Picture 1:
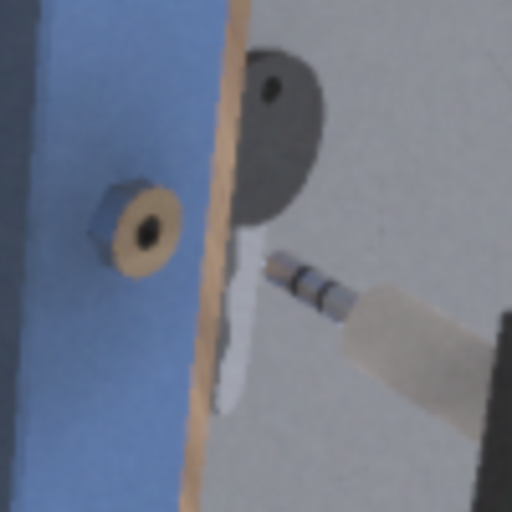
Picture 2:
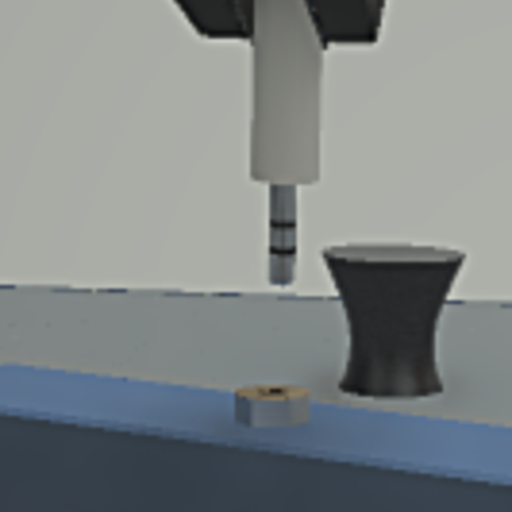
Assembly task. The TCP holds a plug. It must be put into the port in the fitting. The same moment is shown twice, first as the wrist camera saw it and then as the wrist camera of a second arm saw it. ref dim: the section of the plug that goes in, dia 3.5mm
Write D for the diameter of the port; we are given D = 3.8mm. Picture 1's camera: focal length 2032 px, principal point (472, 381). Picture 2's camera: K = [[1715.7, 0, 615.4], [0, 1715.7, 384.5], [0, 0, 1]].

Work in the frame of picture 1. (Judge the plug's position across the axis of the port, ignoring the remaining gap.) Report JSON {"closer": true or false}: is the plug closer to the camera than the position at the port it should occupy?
{"closer": false}
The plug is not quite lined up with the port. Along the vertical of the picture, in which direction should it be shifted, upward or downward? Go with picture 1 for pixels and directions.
Downward
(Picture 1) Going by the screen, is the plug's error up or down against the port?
The error is up on the screen.
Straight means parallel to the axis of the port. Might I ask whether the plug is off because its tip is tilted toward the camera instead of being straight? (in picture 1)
No
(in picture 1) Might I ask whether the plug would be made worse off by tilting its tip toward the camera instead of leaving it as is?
No
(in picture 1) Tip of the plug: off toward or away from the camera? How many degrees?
Away, 2°
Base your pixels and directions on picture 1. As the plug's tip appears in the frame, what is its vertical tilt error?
Tip tilted up
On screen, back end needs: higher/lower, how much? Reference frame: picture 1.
Higher, 6°
